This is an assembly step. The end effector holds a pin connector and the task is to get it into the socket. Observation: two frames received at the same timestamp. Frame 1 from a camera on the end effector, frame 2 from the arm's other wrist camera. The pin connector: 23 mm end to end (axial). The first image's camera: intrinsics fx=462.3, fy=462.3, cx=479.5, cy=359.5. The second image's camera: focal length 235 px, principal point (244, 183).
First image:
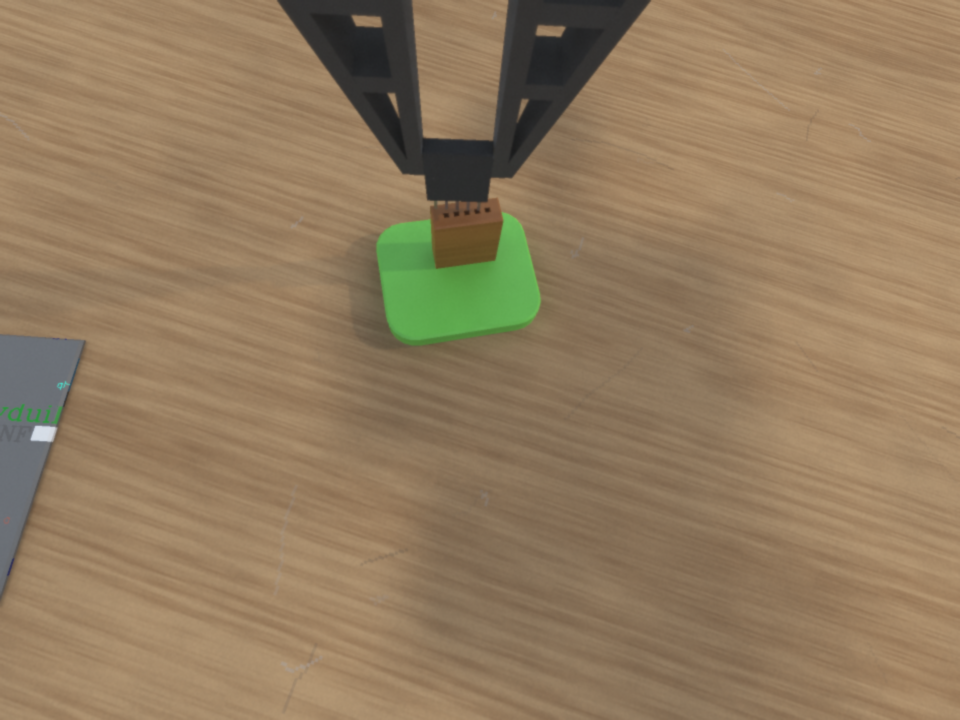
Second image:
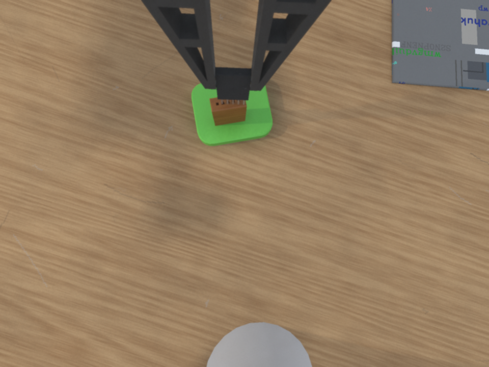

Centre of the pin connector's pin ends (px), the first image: (457, 208)
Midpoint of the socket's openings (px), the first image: (466, 212)
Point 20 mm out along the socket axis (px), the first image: (471, 151)
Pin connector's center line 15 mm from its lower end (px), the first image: (457, 170)
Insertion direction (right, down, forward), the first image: [-0.07, 0.30, 0.95]
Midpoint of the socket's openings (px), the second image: (228, 102)
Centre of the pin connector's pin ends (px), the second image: (232, 103)
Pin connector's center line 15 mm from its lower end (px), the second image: (233, 84)
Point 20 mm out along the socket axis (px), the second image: (226, 79)
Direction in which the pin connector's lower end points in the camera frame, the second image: [-0.06, 0.20, 0.98]
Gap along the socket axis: 0.3 mm
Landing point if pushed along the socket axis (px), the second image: (232, 103)
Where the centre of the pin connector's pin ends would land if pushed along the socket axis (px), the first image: (457, 209)
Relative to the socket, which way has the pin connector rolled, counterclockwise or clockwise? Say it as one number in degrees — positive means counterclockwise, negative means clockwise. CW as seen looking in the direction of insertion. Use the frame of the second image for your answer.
-11
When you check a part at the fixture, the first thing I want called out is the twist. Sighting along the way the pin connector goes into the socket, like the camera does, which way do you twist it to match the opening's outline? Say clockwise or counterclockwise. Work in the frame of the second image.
counterclockwise
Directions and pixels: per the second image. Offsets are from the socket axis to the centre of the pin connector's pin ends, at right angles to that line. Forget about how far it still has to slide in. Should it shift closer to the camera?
No
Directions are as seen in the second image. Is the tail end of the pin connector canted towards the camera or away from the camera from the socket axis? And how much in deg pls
6° away
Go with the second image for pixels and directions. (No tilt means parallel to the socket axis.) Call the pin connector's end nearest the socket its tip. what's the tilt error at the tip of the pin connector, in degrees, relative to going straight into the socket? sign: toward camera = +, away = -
+6°
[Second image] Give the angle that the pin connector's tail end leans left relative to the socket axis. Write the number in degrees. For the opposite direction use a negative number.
-1
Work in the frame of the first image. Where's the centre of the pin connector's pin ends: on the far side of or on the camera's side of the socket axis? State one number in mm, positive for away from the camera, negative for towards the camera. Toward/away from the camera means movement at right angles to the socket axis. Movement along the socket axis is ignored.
0.7
